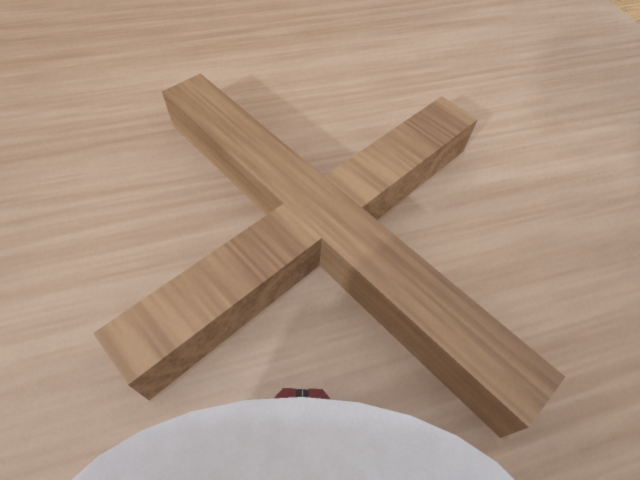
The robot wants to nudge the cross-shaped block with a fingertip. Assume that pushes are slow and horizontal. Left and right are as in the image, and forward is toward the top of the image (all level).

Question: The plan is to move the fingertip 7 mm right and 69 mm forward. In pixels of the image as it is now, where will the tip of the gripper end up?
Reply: (326, 195)

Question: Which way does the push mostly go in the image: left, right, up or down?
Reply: up

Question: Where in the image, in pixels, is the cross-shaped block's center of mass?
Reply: (321, 220)

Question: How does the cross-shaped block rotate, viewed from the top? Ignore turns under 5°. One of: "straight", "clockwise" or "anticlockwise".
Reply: straight
